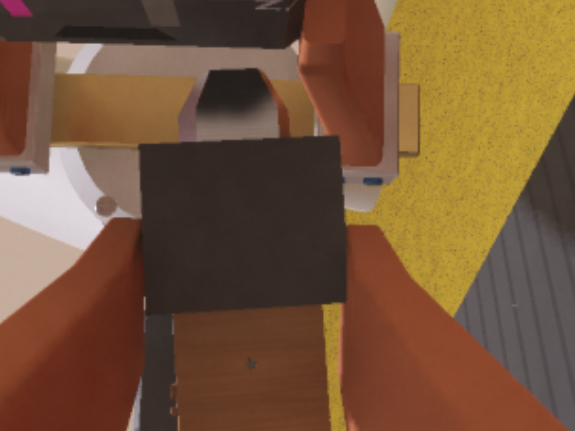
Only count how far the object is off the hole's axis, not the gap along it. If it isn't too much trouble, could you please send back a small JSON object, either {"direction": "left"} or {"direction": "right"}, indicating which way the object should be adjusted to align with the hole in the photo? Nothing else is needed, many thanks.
{"direction": "left"}
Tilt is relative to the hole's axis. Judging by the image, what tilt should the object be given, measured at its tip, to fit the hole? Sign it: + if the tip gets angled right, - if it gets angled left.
5°
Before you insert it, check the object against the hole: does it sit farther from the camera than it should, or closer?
Farther
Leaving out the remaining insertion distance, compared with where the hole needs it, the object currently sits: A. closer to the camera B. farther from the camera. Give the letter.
B
